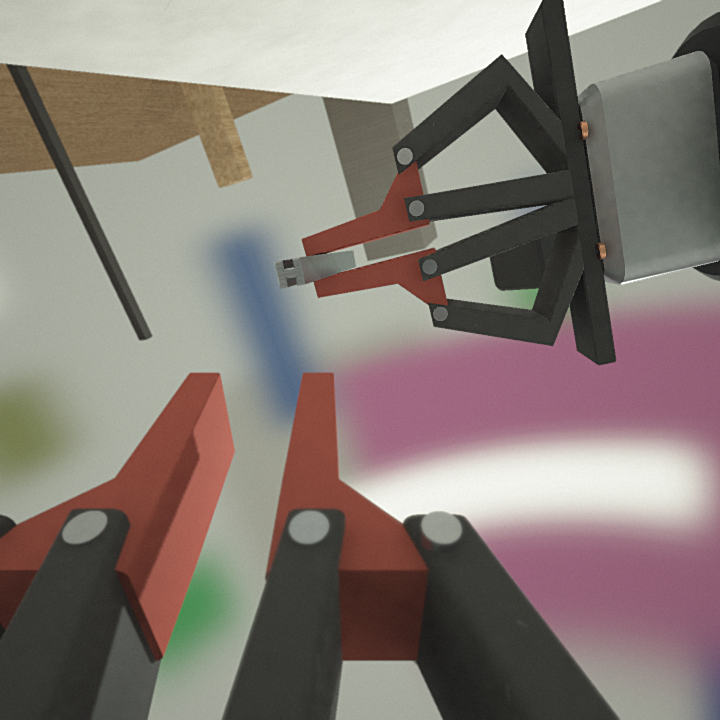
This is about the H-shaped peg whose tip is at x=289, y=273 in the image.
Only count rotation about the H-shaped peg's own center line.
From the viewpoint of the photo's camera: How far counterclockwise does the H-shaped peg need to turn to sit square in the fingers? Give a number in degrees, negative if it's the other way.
5
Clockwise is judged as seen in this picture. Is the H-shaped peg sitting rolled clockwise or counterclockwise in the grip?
clockwise
